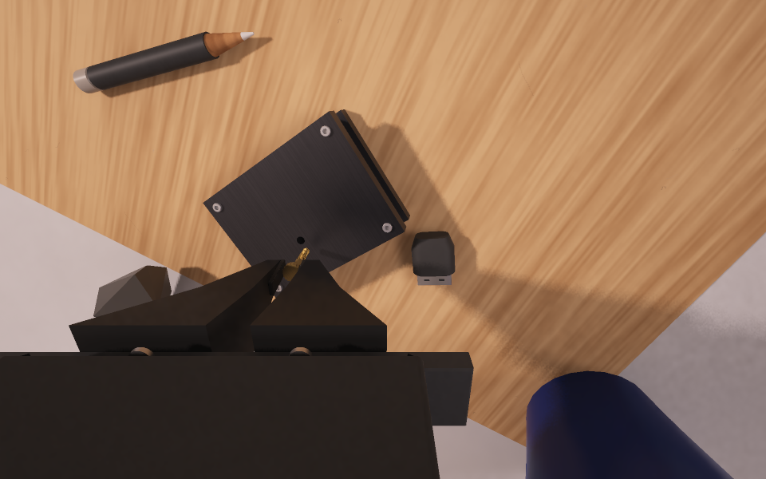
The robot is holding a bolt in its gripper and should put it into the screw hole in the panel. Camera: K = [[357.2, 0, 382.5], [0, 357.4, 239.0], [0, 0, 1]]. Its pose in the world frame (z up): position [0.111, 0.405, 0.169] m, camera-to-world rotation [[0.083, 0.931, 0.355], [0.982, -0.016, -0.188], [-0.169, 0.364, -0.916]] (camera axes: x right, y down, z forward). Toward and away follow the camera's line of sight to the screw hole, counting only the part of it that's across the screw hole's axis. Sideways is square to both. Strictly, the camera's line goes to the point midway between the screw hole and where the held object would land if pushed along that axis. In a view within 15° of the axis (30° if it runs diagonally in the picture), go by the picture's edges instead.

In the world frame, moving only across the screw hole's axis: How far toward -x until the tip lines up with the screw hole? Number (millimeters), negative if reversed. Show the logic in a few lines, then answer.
Move to the right ≈ -5.1 mm, along [0.76, 0.65, 0.00]
Move further from the camera ≈ 1.1 mm, along [0.65, -0.76, 0.00]
x: -5.1 × 0.76 + 1.1 × 0.65 = -3.2 mm
=> 3.2
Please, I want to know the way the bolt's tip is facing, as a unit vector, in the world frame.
[0.08, -0.18, -0.98]
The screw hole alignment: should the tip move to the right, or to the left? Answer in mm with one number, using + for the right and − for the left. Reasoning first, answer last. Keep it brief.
Tip at (306, 251), screw hole at (300, 240)
Gap along the axis ≈ 5.1 mm
Pushed straight in, it lands at (310, 246)
Its miss has a component of 11.2 px to the right
Scale that way ≈ 2.18 px/mm
Offset = 11.2 / 2.18 = 5.1 mm
=> -5.1
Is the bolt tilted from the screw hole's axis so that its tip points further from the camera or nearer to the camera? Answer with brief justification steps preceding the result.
If it were straight, the bolt would be seen about 32° from end-on
It's seen about 22° from end-on
Its back end leans 32 - 22 = 10° nearer to the camera, so its tip points further from the camera
=> further
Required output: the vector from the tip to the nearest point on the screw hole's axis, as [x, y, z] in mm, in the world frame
[-3.2, -4.2, 0.0]
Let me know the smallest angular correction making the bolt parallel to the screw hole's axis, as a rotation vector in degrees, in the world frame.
[10, 4, 0]
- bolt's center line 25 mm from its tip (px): (292, 271)
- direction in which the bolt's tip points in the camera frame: [0.00, -0.28, 0.96]
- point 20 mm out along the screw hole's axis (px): (282, 258)
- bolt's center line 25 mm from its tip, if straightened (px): (282, 276)
